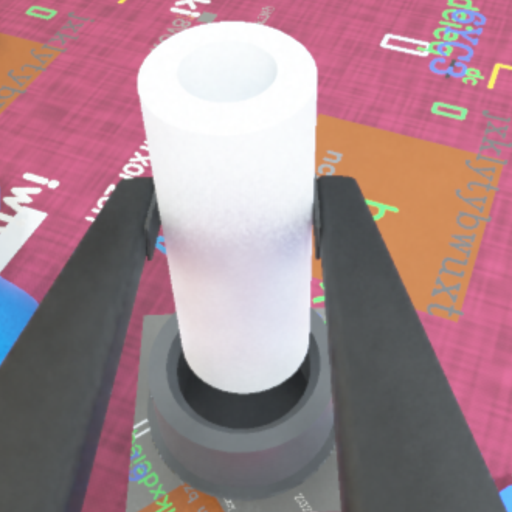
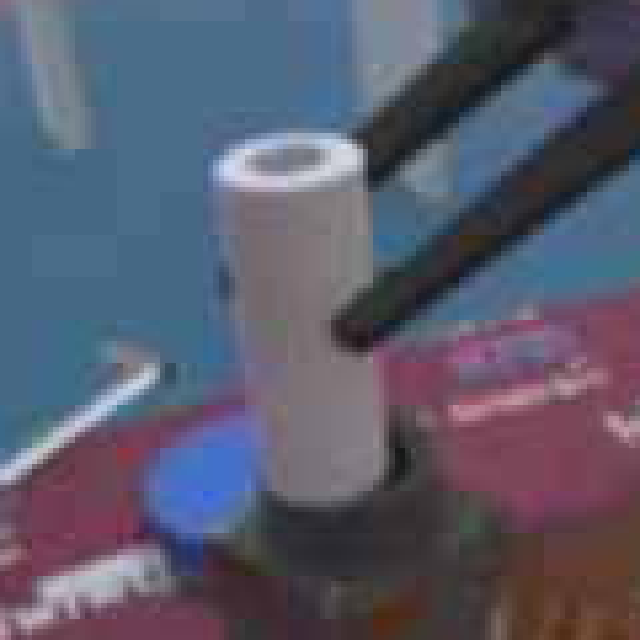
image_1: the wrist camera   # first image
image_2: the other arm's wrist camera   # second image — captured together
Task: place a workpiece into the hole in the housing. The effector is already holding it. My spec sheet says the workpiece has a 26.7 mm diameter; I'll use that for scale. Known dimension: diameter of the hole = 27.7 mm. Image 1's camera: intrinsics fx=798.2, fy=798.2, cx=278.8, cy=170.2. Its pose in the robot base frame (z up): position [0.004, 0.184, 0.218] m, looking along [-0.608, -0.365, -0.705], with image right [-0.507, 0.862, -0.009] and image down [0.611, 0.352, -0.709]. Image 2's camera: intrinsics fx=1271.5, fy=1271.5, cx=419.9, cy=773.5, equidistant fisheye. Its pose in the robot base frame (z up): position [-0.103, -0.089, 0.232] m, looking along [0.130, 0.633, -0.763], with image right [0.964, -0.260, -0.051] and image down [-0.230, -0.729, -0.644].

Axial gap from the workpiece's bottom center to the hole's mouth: 0.2 mm
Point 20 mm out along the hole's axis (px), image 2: (337, 376)
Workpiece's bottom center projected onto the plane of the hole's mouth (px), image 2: (324, 467)
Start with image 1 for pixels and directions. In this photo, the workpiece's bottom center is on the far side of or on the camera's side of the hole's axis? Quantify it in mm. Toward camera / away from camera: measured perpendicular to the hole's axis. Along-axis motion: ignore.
Far side, 6.0 mm
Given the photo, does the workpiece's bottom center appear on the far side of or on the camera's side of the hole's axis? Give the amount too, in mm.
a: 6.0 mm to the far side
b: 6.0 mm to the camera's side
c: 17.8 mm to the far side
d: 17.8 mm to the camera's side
a
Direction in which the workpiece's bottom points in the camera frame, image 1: [0.01, 0.71, 0.71]
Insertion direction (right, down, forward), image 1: [0.01, 0.71, 0.71]
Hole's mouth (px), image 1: (243, 361)
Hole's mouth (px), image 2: (346, 454)
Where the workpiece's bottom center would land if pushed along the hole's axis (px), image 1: (245, 336)
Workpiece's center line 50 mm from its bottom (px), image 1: (234, 167)
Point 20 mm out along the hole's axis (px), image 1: (239, 303)
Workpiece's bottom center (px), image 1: (245, 336)
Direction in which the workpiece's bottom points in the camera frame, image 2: [0.05, 0.64, 0.76]
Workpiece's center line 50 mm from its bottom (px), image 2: (298, 256)
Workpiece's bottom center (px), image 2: (324, 466)
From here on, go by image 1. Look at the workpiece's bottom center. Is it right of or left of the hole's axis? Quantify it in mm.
Right, 0.9 mm
